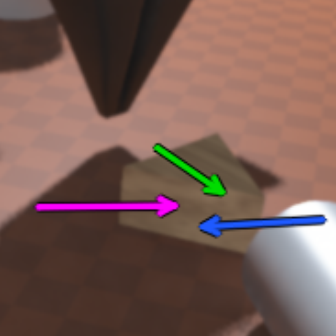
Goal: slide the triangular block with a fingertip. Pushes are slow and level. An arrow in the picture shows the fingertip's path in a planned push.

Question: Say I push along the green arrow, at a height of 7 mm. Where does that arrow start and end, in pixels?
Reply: From [157, 147] to [221, 192]

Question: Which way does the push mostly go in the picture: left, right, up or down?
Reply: right

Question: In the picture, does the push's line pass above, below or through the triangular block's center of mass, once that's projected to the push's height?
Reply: Above it

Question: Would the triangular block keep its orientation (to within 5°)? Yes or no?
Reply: No
